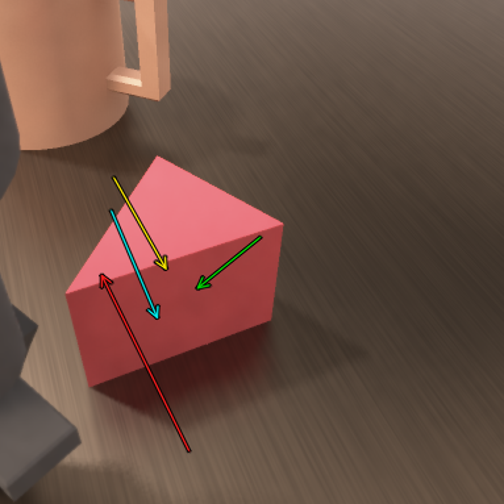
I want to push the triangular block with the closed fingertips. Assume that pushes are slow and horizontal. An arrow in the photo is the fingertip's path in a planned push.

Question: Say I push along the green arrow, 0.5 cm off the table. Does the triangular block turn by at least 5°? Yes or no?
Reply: No

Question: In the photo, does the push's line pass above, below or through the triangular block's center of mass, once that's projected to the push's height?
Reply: Through it

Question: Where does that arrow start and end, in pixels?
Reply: From [260, 237] to [197, 287]
